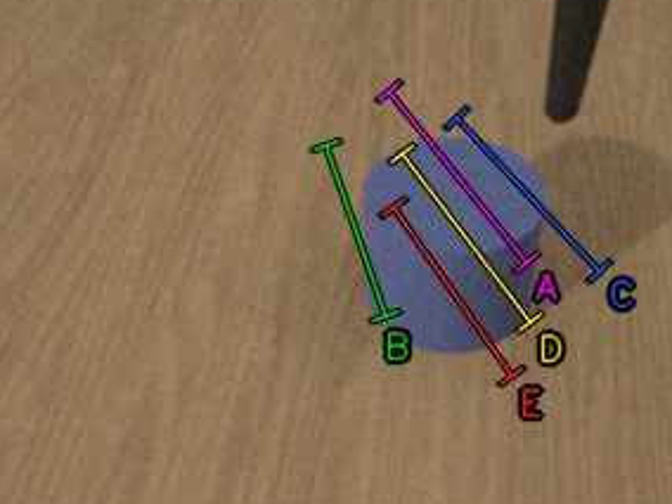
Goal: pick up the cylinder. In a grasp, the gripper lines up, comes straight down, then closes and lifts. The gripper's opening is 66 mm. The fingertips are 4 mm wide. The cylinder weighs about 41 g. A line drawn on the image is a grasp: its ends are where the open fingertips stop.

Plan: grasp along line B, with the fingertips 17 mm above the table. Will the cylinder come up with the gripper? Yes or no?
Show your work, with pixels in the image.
Open fingertips: (326, 145) and (385, 316)
Way in: clear.
The fingers overlap it by 16 mm from their tips.
They only catch its edge, so the first finger pushes it aside.
Answer: No
